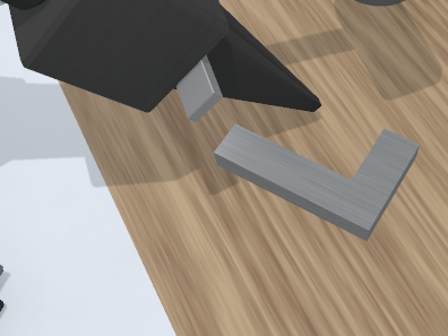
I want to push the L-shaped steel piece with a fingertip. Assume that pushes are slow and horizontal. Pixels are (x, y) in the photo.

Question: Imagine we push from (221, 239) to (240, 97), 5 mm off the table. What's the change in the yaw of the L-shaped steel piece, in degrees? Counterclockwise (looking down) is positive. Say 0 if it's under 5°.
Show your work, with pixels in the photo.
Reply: In the photo, it goes mostly up.
The center of mass is at (323, 177).
The push's line passes left of the center of mass.
Pushing up, left of the center of mass, turns it clockwise.
Answer: -24
